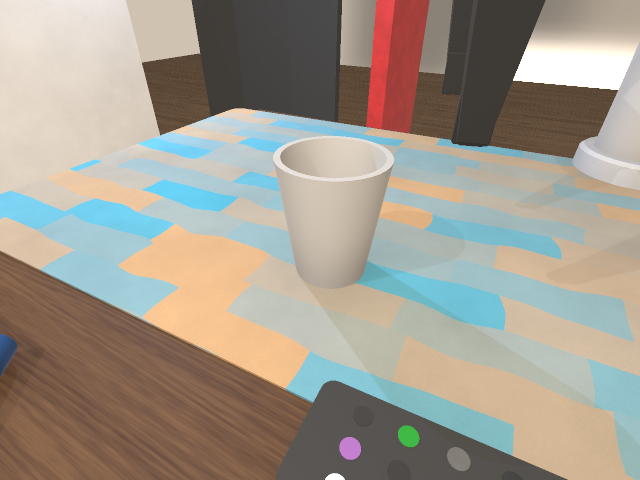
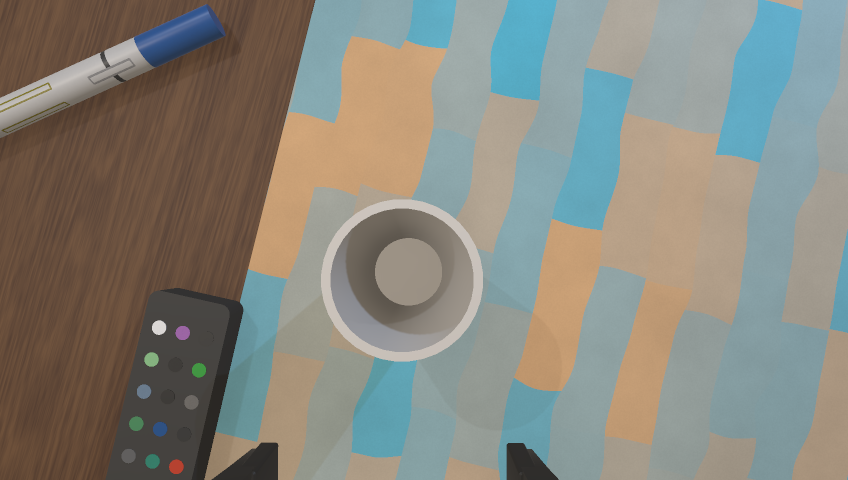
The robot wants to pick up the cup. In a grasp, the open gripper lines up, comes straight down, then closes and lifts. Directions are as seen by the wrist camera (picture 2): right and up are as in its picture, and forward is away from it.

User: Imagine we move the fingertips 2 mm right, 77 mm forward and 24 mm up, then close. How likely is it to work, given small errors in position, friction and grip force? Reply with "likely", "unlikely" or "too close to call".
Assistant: unlikely
